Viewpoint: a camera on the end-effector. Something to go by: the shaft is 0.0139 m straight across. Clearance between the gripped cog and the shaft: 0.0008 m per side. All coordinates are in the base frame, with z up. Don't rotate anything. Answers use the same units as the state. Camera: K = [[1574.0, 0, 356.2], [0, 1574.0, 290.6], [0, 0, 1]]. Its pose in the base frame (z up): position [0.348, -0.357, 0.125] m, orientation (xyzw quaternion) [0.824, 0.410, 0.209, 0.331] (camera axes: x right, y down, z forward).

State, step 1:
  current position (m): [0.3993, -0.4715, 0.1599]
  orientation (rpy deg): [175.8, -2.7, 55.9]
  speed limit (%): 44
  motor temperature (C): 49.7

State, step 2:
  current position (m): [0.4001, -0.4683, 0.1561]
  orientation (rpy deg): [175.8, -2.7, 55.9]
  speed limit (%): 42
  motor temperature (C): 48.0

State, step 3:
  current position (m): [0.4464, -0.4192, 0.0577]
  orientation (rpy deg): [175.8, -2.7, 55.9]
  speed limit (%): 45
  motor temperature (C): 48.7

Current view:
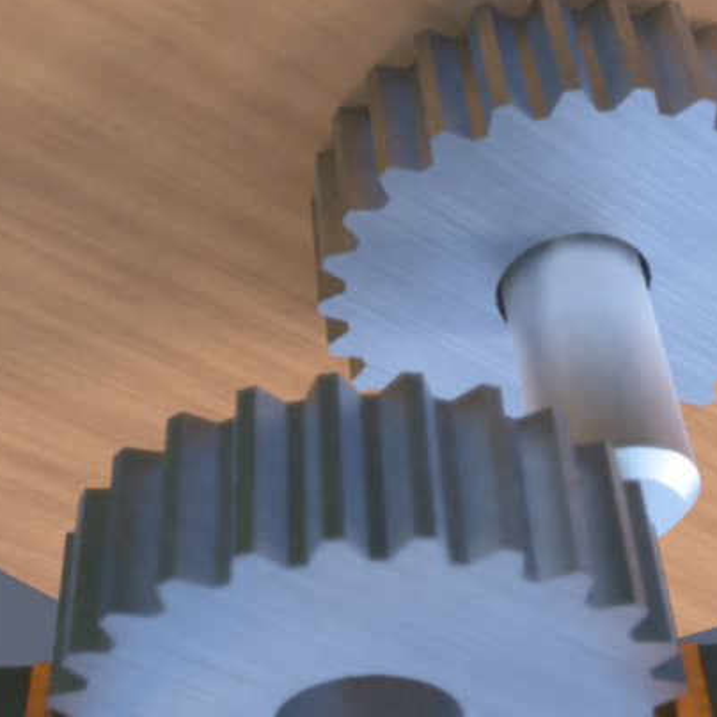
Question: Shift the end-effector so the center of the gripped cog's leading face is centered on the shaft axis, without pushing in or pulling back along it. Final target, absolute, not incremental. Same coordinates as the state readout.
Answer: [0.4580, -0.3989, 0.0577]
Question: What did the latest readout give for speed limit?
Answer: 45%
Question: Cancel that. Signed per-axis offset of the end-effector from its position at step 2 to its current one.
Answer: [0.0463, 0.0491, -0.0984]
